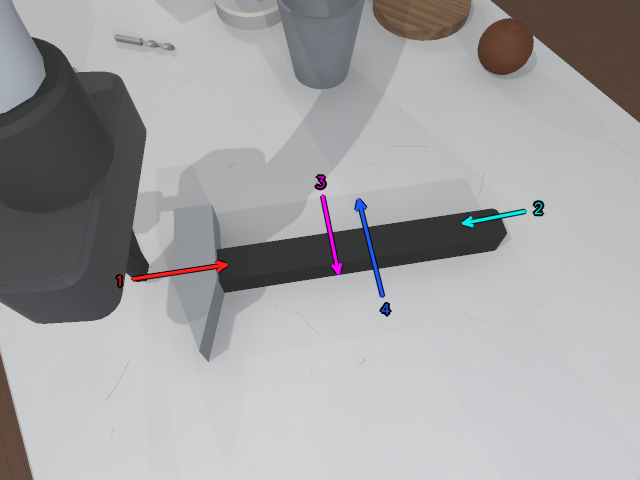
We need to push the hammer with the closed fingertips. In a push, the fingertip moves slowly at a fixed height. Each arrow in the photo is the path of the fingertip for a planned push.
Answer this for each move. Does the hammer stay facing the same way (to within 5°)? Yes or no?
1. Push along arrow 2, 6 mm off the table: Yes
